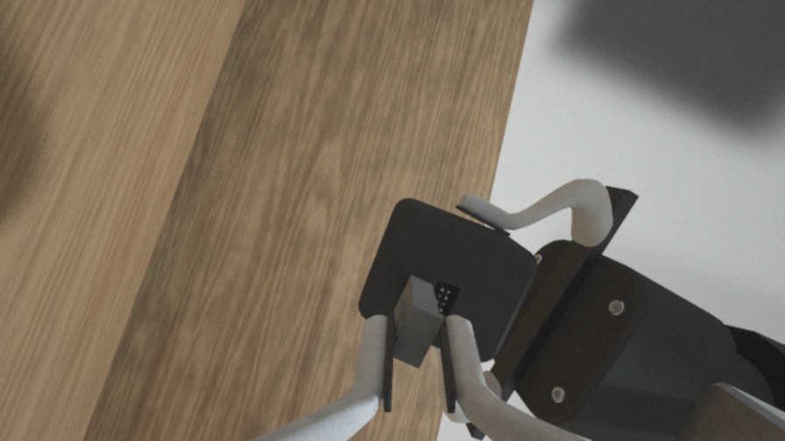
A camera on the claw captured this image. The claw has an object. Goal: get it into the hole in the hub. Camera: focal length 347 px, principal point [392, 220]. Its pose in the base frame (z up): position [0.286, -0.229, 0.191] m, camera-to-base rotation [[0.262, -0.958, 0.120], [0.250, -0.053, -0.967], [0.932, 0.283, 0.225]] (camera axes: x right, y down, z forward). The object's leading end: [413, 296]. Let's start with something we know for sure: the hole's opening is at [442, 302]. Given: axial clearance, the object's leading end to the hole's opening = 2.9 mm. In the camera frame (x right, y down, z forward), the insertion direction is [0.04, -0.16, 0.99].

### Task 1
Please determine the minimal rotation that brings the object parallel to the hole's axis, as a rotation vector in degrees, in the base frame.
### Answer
[0, 0, 1]
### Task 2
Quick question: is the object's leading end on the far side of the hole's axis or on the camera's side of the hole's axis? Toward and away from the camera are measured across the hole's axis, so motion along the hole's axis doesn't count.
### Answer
Camera's side
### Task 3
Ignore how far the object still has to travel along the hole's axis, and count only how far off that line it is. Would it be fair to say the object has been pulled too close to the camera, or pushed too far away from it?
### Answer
pulled
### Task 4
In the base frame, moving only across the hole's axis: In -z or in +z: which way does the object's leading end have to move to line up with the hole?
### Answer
+z
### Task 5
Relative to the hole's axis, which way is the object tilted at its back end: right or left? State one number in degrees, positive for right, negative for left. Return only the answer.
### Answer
1
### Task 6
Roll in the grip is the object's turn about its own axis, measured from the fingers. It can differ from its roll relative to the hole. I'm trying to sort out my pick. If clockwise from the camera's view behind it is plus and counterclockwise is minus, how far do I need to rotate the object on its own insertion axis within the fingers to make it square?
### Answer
-25°
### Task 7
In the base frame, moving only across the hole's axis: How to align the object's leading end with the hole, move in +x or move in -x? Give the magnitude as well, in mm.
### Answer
0.5 mm -x
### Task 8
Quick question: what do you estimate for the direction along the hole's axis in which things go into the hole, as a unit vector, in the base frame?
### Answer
[0.28, -0.93, 0.21]
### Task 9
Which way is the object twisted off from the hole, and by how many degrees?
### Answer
Clockwise, 4°
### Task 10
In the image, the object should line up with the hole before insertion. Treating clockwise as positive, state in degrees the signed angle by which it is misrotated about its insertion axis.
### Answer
+4°
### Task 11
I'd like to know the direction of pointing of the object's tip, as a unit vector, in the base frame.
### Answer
[0.27, -0.94, 0.21]
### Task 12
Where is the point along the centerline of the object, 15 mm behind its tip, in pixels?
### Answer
[415, 318]
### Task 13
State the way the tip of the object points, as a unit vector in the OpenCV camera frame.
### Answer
[0.03, -0.14, 0.99]
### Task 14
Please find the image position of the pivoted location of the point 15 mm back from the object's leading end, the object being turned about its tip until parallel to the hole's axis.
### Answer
[414, 320]
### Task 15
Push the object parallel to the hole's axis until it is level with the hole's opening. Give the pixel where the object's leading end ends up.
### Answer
[413, 292]
